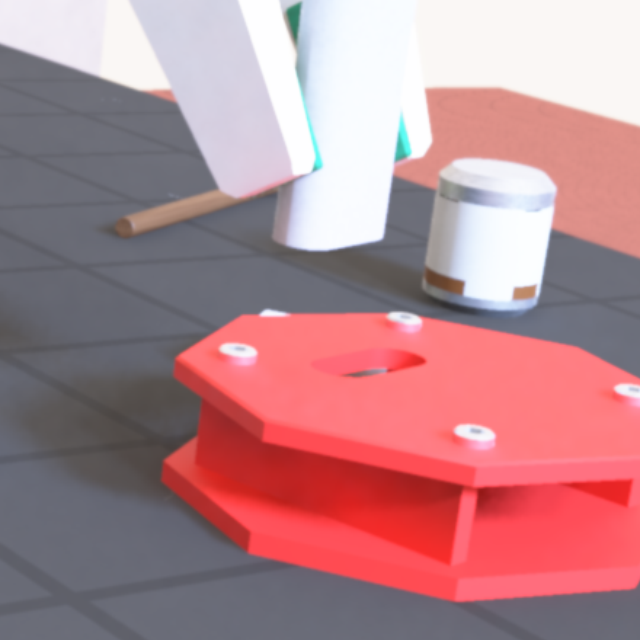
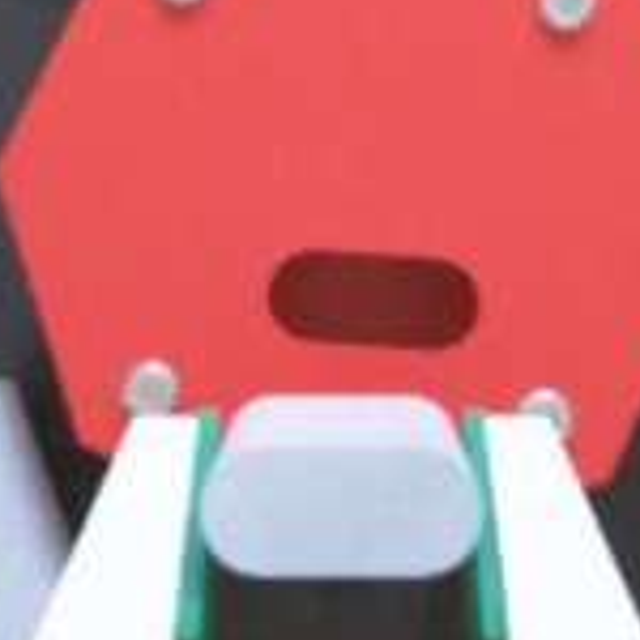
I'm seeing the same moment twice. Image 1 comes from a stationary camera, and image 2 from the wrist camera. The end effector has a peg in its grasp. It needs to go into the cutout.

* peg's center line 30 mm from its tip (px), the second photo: (341, 507)
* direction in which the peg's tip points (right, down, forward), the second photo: [0.00, 0.14, 0.99]
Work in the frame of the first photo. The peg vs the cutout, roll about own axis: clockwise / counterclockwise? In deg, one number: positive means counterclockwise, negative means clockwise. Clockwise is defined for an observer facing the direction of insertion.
+4
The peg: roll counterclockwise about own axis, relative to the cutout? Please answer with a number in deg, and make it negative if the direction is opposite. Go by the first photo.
+4
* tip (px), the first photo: (328, 237)
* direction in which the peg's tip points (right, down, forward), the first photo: [-0.10, 0.94, 0.33]
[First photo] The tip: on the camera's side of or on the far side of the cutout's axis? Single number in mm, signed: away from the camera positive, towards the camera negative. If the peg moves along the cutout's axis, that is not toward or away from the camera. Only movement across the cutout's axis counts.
+8
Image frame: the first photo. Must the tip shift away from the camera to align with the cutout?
no
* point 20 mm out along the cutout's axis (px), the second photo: (377, 318)
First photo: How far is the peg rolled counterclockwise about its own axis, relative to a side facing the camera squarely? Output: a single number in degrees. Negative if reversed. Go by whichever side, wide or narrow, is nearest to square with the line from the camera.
-34
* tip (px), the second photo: (341, 447)
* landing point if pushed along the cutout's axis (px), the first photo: (314, 338)
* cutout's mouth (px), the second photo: (373, 301)
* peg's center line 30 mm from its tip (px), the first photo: (359, 4)
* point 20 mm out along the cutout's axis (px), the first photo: (391, 210)
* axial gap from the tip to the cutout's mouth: 14 mm
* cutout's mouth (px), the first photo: (369, 362)
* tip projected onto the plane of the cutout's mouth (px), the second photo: (341, 426)
